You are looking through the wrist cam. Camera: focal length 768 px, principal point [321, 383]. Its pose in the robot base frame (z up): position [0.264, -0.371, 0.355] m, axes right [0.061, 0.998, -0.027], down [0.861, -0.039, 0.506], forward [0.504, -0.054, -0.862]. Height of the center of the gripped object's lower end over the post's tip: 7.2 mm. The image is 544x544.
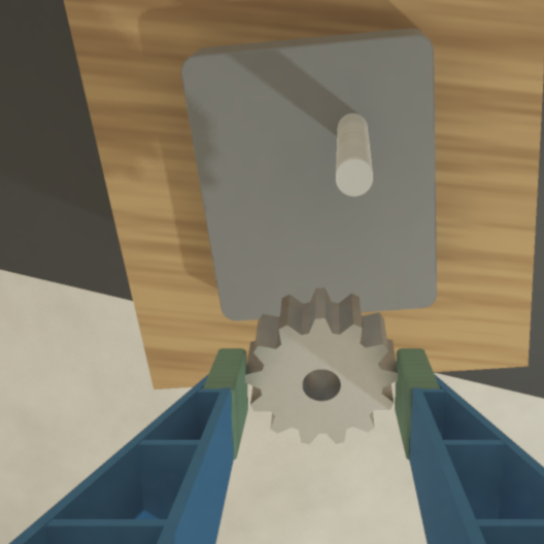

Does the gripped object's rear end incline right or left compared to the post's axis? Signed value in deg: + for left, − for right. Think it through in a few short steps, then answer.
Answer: Leading end at [321, 351]
10 mm back along its center line: [321, 375]
If it were straight, that would be at [320, 373]
The difference has a component of 1.1 px right
At about 4.47 px/mm, that's 1.1 / 4.47 = 0.2 mm
Its rear end leans asin(0.2 / 10) = 1° that way, so its leading end points left
Answer: -1

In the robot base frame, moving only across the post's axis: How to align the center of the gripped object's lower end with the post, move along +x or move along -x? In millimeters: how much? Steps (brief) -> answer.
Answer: Move right ≈ 6.4 mm, along [0.07, 1.00, 0.00]
Move to the far side ≈ -39.1 mm, along [1.00, -0.07, 0.00]
x: 6.4 × 0.07 + -39.1 × 1.0 = -38.7 mm
Answer: 38.7 mm -x

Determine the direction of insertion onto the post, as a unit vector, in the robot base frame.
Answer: [0.00, 0.00, -1.00]

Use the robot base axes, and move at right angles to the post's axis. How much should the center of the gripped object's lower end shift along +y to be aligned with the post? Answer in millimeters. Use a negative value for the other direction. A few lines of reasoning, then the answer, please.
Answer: Move right ≈ 6.4 mm, along [0.07, 1.00, 0.00]
Move to the far side ≈ -39.1 mm, along [1.00, -0.07, 0.00]
y: 6.4 × 1.0 + -39.1 × -0.07 = 9.1 mm
Answer: +9.1

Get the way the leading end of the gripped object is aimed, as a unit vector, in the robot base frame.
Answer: [-0.07, -0.02, -1.00]

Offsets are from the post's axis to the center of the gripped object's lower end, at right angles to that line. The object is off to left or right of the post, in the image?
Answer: Left

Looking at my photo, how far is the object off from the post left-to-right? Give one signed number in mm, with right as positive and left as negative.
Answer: -6.4 mm

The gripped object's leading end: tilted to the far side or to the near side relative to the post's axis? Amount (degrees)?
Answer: 4 deg to the near side

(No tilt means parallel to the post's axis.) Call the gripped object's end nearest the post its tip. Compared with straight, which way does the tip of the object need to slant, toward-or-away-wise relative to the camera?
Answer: Away from the camera

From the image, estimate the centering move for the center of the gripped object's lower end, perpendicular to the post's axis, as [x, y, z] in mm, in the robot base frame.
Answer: [-38.5, 9.3, 0.0]

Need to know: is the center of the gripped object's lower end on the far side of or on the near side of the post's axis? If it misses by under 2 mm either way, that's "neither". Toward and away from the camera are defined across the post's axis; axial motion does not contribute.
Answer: far side
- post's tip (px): [354, 177]
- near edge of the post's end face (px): [355, 158]
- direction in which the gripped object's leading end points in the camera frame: [0.00, -0.56, 0.83]
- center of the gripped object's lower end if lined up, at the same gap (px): [354, 187]
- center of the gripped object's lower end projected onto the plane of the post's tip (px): [322, 337]
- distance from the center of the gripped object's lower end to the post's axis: 39.6 mm
